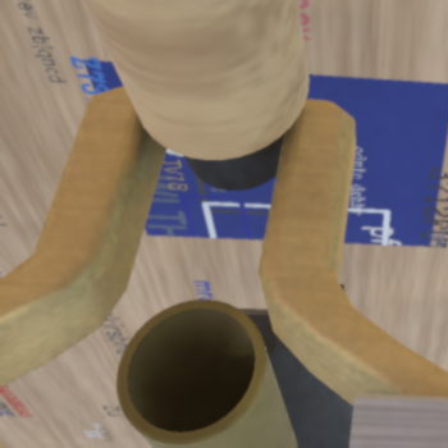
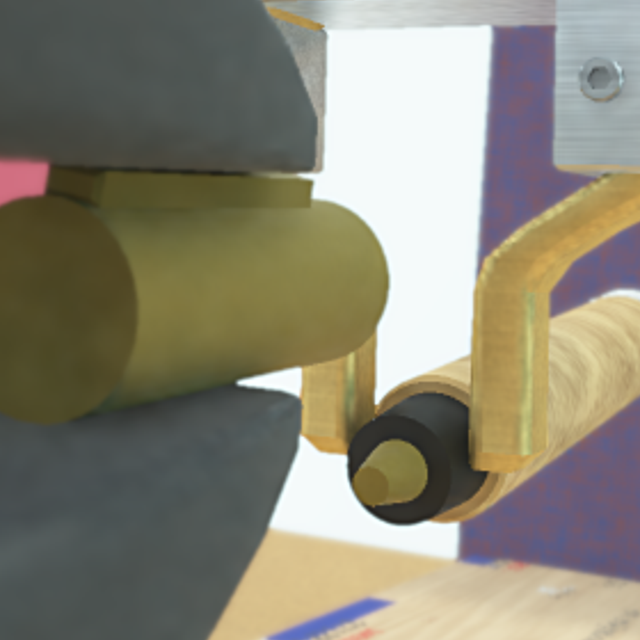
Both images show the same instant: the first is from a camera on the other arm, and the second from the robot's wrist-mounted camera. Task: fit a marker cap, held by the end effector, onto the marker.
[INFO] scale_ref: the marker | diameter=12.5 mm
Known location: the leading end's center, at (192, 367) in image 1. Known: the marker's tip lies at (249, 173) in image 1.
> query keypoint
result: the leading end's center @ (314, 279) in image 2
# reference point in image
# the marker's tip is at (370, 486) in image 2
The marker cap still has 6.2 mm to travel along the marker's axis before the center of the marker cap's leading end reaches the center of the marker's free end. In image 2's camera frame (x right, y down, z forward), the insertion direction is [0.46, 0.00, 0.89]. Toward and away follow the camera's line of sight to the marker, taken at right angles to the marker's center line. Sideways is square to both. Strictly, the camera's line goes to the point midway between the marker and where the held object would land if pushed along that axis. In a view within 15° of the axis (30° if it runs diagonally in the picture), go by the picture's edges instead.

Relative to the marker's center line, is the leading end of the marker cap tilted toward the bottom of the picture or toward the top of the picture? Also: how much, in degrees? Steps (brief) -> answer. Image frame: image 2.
Leading end at (314, 279)
30 mm back along its center line: (161, 296)
If it were straight, that would be at (161, 312)
The difference has a component of 15.7 px toward the top of the picture
At about 13.05 px/mm, that's 15.7 / 13.05 = 1.2 mm
Its back end leans asin(1.2 / 30) = 2° that way, so its leading end points toward the bottom of the picture
Answer: 2 degrees down
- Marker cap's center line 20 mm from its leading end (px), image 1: (219, 414)
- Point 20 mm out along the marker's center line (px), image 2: (286, 533)
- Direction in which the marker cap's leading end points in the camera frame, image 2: [0.46, 0.04, 0.89]
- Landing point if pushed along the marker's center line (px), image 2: (339, 274)
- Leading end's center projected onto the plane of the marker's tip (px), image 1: (180, 352)

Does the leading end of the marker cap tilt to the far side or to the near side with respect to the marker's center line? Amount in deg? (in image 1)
2 degrees to the far side

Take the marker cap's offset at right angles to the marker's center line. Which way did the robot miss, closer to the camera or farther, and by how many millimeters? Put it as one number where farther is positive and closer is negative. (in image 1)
-15.4 mm

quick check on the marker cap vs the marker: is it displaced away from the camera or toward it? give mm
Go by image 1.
toward the camera, 15.4 mm
